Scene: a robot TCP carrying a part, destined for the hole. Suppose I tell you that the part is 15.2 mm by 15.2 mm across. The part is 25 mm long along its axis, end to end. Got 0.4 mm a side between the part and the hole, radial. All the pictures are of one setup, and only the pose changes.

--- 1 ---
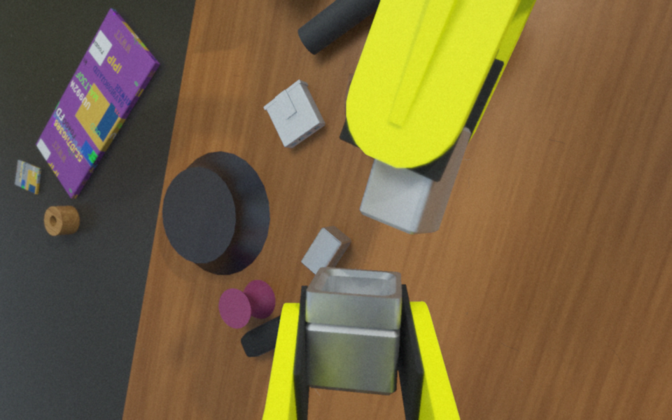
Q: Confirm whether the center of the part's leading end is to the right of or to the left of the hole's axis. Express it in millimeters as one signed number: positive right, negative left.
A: +9.3

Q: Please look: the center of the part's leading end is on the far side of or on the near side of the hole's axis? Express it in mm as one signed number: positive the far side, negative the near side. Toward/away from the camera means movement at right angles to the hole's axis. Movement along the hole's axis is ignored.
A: -1.3

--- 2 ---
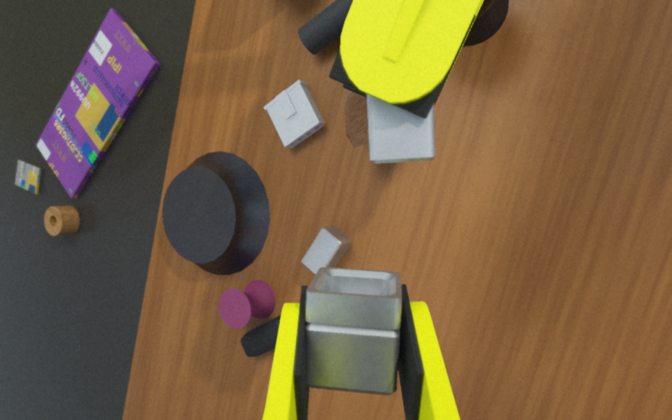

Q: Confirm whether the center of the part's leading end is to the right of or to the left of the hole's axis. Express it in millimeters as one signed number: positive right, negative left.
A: +9.6

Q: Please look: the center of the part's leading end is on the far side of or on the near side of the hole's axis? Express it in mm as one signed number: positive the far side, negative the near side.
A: +5.0

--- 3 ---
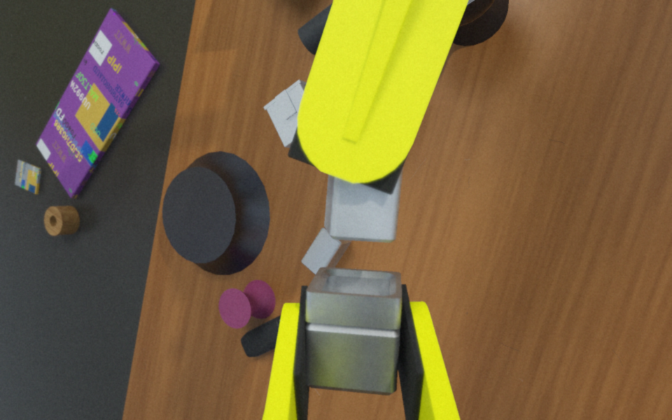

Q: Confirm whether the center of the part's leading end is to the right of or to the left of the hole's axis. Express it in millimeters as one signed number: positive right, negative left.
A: -0.2

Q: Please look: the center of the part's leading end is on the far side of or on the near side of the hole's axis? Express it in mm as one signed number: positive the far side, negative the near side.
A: -1.9

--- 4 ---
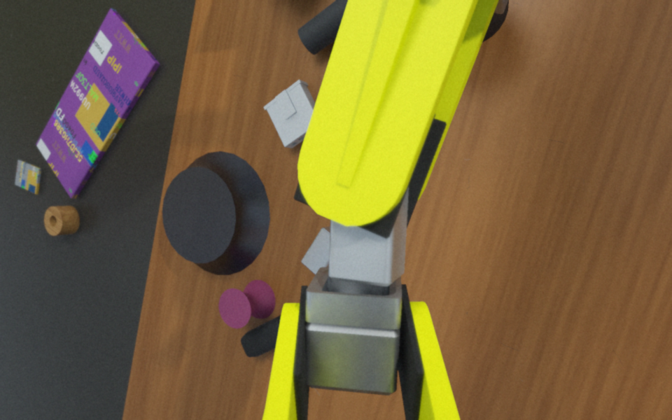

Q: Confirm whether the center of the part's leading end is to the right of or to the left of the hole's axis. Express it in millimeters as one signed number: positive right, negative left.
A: +2.5

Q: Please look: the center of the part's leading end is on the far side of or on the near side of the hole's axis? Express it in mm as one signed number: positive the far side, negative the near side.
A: -2.1

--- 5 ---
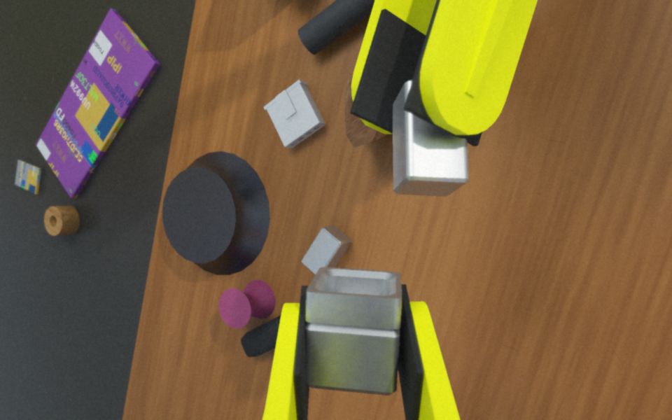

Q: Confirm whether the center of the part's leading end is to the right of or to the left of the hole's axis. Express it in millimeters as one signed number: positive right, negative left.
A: +16.5

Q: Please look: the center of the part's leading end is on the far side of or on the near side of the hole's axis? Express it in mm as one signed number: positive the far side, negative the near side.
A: +6.0

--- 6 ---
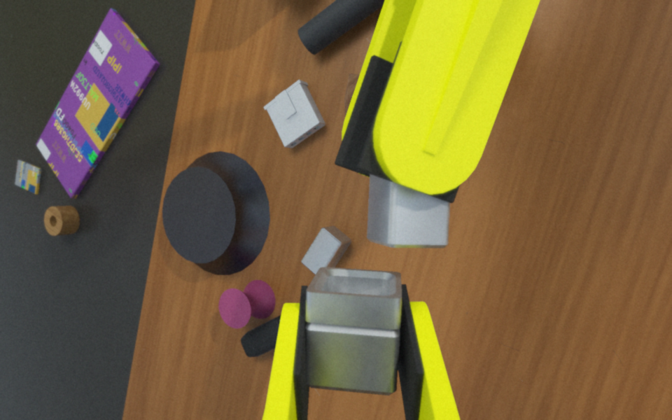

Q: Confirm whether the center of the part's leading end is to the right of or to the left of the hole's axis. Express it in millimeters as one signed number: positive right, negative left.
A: +11.3

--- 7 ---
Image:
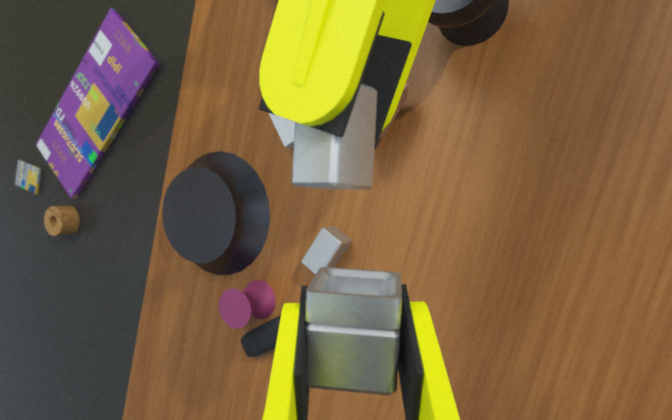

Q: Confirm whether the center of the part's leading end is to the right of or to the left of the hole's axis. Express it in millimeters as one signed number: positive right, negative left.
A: -7.0

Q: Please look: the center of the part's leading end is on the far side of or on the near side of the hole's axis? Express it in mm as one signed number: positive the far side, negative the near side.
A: +4.8

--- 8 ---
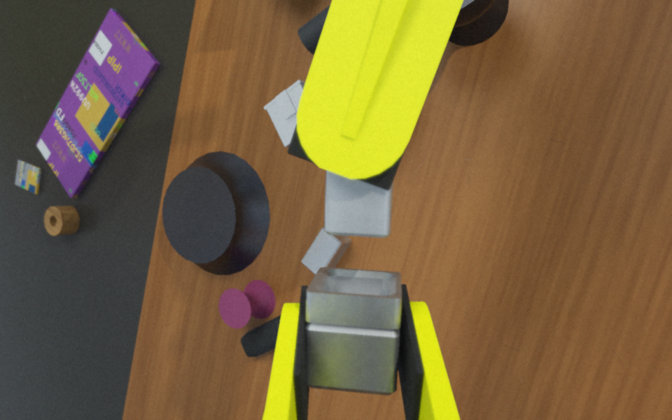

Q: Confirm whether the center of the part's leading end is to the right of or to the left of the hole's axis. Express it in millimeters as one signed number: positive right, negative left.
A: 0.0

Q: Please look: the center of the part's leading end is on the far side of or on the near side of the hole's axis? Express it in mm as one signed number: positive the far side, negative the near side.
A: 0.0
